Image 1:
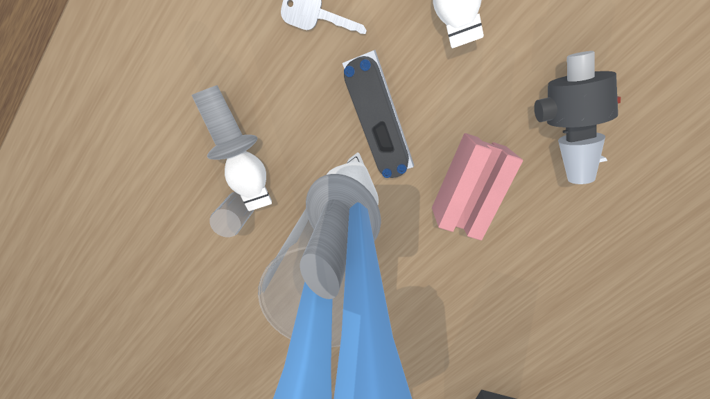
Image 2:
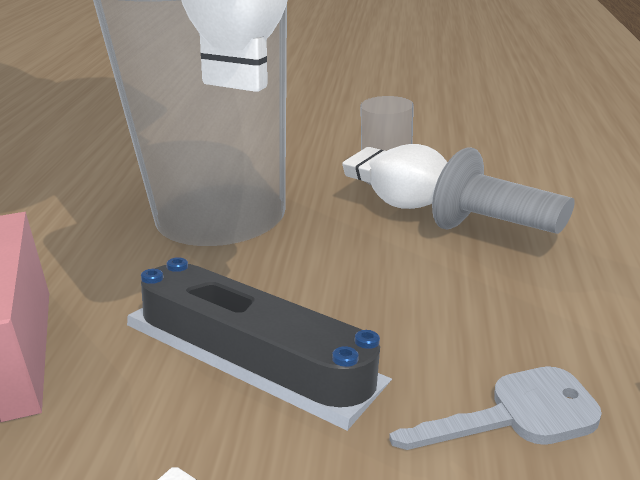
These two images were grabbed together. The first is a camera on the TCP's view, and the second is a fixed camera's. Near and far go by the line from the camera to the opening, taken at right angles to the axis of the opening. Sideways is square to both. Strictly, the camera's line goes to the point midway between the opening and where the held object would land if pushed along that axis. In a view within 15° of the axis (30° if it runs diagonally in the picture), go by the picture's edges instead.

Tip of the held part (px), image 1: x=359, y=170
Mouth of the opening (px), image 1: x=382, y=138
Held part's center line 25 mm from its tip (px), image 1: x=351, y=191
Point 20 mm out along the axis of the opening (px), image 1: x=378, y=147
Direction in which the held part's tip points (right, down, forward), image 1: [0.16, -0.46, 0.87]
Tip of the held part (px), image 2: x=237, y=85
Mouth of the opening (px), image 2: x=222, y=295
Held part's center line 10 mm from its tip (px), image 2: x=236, y=46
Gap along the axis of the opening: 0.062 m
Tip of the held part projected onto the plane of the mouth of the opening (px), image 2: x=238, y=294
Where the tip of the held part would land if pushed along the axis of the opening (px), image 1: x=375, y=136
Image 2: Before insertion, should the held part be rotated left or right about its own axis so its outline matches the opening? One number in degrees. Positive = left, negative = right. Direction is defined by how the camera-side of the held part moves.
+1
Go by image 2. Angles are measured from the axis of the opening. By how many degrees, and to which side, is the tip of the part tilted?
2° to the right
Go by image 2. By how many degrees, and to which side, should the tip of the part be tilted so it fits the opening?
2° to the left
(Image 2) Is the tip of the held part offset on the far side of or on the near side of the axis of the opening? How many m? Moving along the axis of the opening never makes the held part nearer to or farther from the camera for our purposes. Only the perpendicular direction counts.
0.001 m to the far side
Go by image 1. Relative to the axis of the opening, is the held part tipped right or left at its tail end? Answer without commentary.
Right
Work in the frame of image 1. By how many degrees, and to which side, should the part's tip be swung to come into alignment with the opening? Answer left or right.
2 degrees, right
